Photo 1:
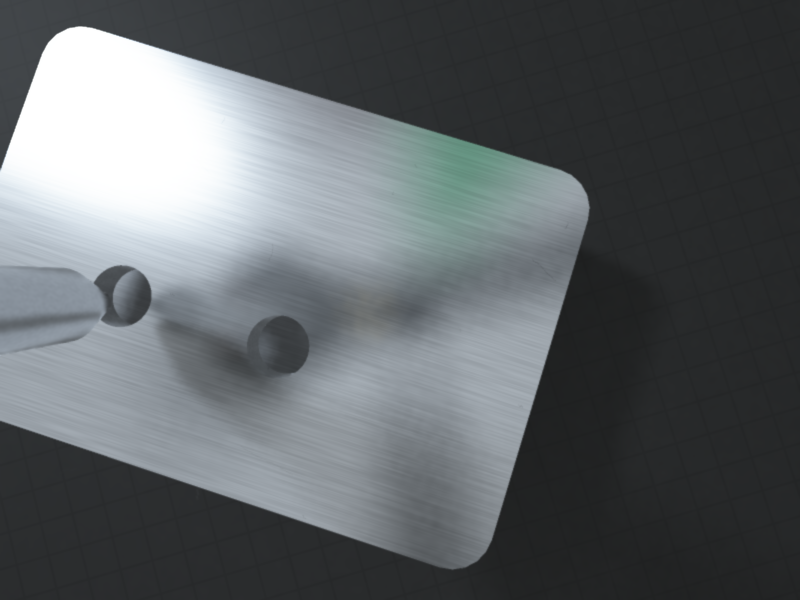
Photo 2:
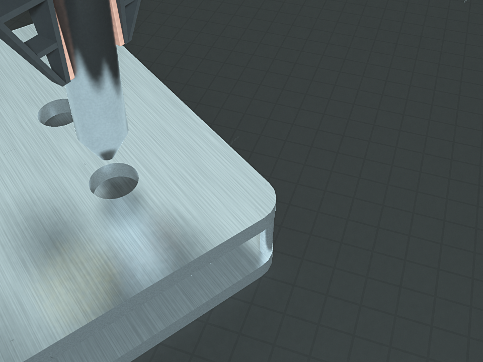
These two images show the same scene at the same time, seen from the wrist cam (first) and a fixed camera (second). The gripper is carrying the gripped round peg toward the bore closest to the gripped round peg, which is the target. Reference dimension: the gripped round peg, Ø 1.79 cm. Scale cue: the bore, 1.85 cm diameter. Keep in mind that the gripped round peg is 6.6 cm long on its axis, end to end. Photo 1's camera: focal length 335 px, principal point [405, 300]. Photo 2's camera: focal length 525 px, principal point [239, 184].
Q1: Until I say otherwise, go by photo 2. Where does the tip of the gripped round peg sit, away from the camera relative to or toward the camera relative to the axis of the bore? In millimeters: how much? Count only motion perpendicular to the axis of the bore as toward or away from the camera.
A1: away, 4 mm

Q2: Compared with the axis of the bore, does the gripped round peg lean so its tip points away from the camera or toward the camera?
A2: toward

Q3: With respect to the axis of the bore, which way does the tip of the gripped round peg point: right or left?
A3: left

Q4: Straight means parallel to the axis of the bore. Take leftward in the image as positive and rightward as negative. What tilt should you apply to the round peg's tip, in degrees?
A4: -4°

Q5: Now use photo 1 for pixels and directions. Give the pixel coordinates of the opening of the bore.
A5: [120, 296]

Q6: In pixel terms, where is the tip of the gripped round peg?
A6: [101, 302]

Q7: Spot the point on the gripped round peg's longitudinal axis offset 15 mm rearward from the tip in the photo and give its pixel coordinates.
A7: [42, 306]

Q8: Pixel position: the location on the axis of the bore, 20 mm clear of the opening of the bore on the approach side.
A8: [48, 291]

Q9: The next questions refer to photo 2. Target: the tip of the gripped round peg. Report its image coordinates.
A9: [107, 155]

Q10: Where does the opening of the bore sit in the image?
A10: [113, 180]

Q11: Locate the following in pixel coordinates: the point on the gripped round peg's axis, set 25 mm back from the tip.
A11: [96, 97]

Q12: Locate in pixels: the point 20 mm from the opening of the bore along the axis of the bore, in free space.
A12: [103, 141]

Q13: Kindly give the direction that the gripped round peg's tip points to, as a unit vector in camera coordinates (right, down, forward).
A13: [-0.02, 0.75, 0.67]

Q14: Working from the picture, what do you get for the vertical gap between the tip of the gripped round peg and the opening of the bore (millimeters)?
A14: 10 mm

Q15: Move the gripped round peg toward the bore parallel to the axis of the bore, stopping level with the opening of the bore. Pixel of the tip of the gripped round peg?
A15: [112, 173]

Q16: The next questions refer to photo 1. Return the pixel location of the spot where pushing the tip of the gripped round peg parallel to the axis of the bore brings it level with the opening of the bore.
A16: [130, 303]

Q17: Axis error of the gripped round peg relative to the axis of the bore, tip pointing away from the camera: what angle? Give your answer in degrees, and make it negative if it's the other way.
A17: 2
